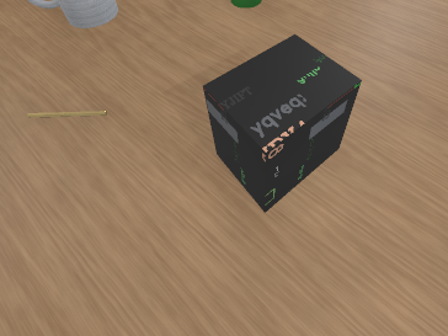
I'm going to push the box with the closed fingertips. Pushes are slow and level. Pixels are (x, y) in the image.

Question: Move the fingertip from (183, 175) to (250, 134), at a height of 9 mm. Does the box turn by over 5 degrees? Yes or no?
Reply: Yes
